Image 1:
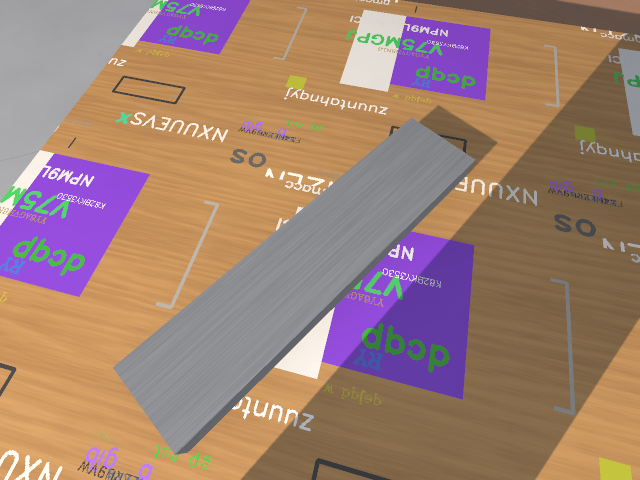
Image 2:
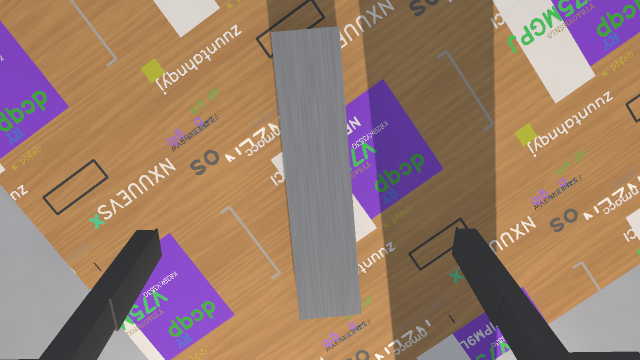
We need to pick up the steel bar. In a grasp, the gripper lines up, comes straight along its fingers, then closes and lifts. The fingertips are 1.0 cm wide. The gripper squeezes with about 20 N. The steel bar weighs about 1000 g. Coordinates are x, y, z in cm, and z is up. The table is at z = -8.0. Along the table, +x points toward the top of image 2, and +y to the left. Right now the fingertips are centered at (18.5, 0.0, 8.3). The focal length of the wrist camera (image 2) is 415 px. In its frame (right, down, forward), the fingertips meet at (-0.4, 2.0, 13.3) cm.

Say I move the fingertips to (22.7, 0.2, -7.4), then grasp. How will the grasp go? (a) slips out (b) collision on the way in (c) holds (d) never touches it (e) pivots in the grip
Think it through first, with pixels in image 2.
Open fingertips: (235, 116) and (373, 116)
Their height above the table: 0.6 cm
Way in: clear.
The fingers overlap it by 1.0 cm from their tips.
Width at the pads: 4.5 cm
Once gripped, the pads press on it about 5° from head-on.
Weight: about 1000 g
Center of mass: (318, 178)
That's more twist than the pads can resist.
Answer: e

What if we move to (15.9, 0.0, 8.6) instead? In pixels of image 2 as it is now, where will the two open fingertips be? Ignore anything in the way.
(160, 327) and (454, 324)

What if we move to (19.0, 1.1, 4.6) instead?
(161, 204) and (394, 204)

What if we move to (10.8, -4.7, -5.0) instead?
(308, 296) and (448, 295)

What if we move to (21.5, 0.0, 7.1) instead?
(167, 145) and (445, 145)

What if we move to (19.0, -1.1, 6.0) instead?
(210, 212) and (461, 211)

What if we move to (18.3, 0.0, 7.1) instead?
(172, 239) and (442, 237)
